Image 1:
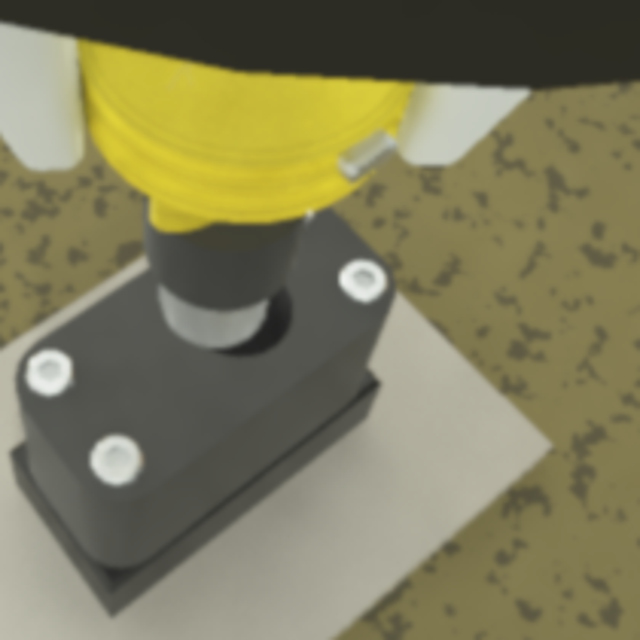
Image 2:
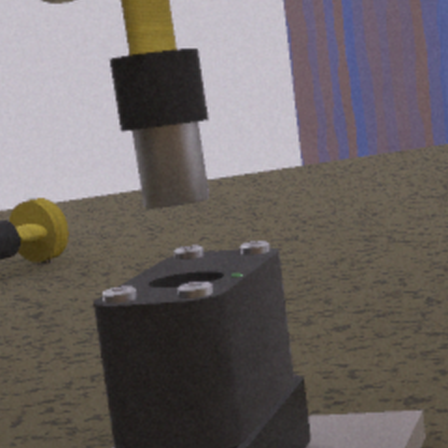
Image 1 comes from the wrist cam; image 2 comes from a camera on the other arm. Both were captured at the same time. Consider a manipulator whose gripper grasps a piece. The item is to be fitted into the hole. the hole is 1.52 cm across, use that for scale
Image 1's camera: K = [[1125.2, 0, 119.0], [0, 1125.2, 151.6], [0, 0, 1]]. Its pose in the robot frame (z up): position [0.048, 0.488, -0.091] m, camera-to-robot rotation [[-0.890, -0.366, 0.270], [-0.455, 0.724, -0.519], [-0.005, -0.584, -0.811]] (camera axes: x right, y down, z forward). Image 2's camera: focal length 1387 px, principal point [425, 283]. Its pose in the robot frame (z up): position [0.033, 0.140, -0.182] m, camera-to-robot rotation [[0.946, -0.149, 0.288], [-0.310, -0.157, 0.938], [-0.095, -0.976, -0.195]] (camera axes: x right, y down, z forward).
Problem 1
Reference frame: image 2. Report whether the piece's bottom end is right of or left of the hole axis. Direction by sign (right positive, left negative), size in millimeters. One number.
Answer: 0.2
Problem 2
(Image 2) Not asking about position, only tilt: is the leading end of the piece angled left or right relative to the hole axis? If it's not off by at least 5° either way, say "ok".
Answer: ok
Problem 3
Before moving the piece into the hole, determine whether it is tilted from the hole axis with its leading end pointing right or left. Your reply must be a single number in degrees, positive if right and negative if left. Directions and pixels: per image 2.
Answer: 1.3
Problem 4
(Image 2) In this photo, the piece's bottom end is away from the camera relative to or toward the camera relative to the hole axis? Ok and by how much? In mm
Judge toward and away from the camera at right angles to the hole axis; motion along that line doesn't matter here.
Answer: away, 8.0 mm
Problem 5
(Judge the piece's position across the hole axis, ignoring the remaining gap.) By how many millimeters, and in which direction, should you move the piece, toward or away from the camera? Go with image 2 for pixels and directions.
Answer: 8.0 mm toward the camera
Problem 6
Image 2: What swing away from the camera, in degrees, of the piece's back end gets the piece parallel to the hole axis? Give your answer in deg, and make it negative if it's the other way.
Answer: -3.4
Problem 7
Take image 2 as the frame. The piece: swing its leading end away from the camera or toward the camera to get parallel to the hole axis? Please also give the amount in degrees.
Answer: away, 3.4°
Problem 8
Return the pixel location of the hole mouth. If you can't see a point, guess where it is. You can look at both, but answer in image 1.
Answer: [238, 307]
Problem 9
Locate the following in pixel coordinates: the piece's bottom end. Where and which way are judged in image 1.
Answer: [213, 299]
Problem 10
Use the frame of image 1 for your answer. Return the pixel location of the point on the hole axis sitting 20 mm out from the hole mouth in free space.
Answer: [251, 231]
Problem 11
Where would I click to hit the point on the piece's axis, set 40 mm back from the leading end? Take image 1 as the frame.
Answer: [234, 123]
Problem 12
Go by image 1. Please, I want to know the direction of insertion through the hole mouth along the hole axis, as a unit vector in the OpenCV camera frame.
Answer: [0.01, 0.58, 0.81]
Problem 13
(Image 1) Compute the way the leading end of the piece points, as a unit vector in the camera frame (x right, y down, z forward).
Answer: [0.02, 0.53, 0.85]
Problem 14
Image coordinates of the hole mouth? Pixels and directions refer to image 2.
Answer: [186, 279]
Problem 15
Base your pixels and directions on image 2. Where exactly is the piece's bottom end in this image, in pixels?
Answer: [177, 203]
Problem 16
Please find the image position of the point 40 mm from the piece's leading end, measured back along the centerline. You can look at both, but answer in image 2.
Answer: [146, 4]
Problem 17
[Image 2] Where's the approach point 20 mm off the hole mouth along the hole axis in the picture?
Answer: [173, 180]
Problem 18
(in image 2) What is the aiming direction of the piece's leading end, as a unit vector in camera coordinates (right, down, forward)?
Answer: [0.13, 0.98, 0.14]
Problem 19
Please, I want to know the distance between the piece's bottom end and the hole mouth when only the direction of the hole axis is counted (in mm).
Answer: 14.3 mm
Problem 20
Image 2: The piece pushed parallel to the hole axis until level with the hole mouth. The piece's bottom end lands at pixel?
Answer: [186, 272]
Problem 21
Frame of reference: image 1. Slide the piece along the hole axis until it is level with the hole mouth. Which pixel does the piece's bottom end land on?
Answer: [206, 349]
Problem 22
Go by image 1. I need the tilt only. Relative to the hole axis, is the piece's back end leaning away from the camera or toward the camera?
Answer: toward
